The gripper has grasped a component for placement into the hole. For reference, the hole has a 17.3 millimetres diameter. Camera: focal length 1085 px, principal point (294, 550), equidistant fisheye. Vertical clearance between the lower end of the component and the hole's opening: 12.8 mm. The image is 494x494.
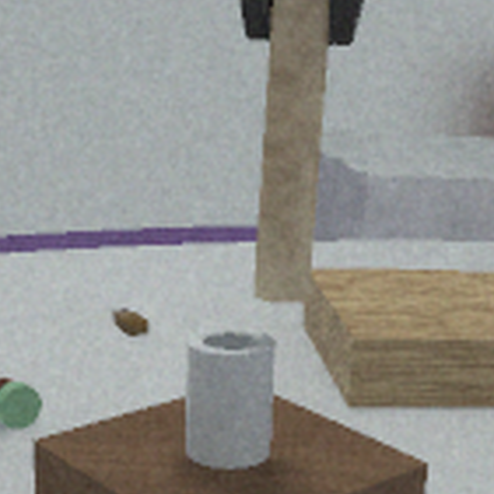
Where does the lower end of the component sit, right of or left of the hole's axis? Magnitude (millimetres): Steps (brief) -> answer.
Lower end at (281, 296), hole at (231, 339)
Gap along the axis ≈ 12.8 mm
Pushed straight in, it lands at (279, 336)
Its miss has a component of 47.8 px right
Scale that way ≈ 3.27 px/mm
Offset = 47.8 / 3.27 = 14.6 mm
So: right, 14.6 mm
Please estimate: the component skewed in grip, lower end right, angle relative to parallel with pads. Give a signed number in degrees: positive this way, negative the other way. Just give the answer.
-1
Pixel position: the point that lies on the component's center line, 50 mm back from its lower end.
(292, 134)
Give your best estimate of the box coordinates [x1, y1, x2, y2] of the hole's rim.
[202, 330, 259, 348]
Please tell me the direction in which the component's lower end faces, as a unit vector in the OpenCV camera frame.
[-0.07, 0.89, 0.45]
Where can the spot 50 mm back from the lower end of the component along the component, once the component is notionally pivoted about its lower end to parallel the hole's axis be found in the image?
(289, 134)
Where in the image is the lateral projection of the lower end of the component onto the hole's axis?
(232, 299)
